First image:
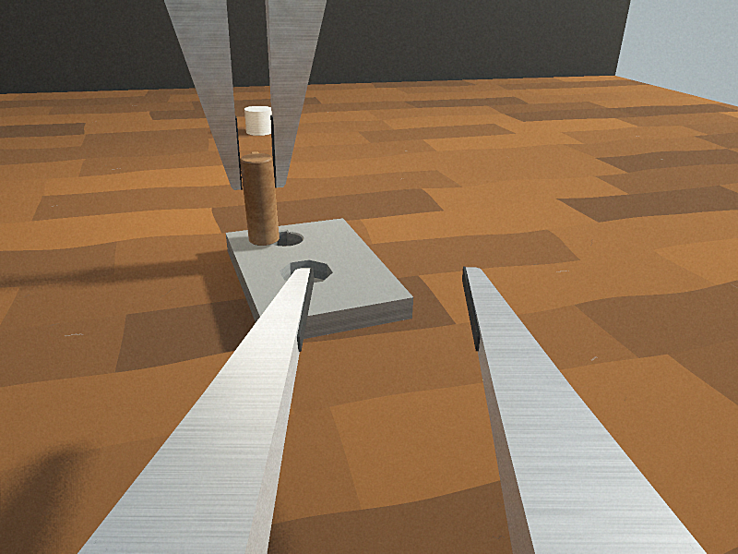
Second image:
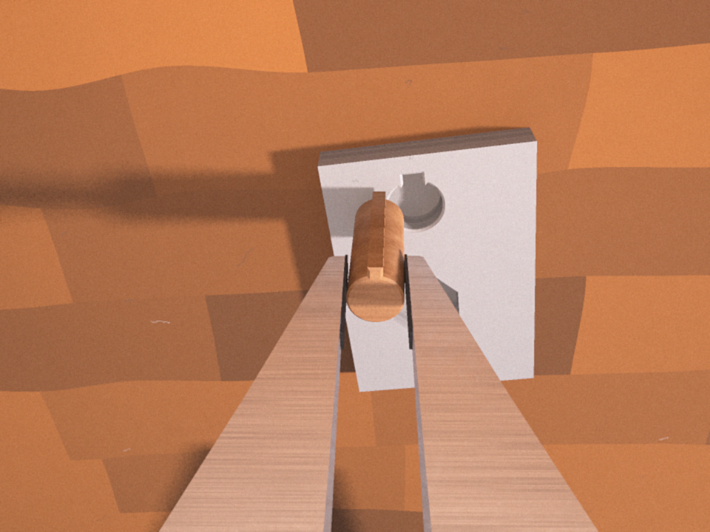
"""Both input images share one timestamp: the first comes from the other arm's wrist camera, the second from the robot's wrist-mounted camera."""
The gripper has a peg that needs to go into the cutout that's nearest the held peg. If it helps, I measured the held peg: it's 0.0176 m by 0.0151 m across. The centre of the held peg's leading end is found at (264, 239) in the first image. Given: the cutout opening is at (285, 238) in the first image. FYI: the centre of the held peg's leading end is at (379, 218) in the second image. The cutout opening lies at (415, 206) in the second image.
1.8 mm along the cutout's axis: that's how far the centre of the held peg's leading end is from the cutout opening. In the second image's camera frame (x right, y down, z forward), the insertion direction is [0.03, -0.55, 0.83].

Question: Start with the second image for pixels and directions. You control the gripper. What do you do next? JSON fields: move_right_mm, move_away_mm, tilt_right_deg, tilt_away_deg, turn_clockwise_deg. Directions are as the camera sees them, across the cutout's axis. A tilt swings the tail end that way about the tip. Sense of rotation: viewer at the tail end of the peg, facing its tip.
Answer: {"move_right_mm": 11.3, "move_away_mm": -2.6, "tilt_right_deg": 2, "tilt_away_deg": 0, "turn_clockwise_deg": -7}
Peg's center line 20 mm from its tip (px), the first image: (260, 202)
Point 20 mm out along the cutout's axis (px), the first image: (283, 201)
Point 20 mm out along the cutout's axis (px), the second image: (418, 240)
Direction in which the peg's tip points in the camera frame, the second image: [0.06, -0.56, 0.83]
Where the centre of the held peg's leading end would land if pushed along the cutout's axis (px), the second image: (379, 216)
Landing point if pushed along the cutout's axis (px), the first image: (264, 243)
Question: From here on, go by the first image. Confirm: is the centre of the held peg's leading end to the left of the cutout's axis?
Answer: Yes
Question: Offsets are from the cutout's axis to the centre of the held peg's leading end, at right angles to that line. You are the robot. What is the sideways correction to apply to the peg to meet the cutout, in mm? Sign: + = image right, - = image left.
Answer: +10.8 mm
